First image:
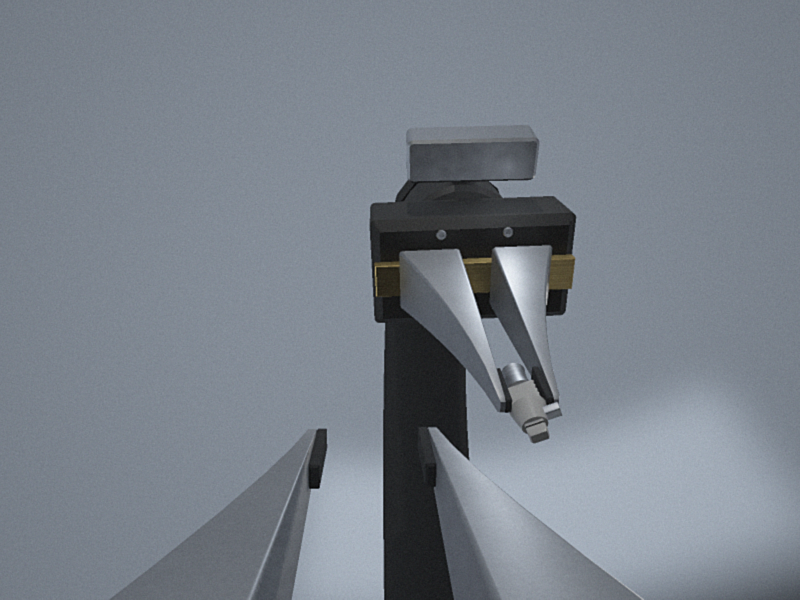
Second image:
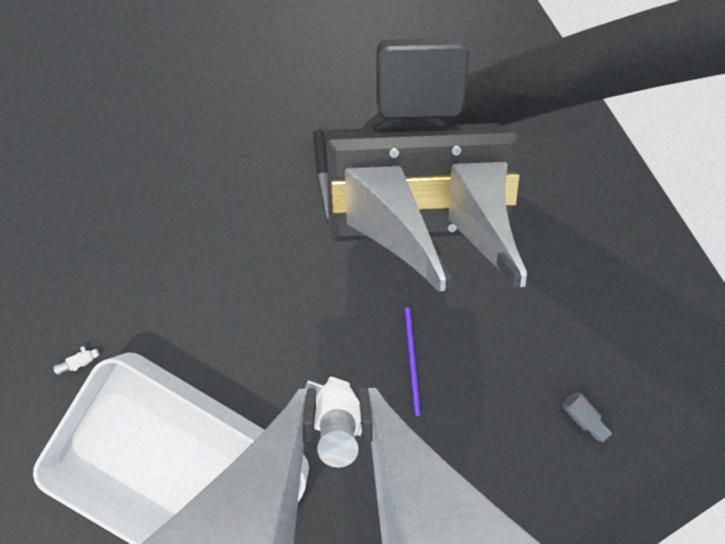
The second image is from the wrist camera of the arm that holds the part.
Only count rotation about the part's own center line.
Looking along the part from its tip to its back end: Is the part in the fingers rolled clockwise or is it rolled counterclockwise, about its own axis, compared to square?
Counterclockwise
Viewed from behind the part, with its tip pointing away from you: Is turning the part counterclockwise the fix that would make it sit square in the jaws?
Yes
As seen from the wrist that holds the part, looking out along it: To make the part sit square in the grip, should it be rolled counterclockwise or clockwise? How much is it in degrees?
20 deg counterclockwise
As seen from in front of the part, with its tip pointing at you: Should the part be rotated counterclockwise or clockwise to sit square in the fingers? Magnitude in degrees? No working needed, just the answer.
20 deg clockwise
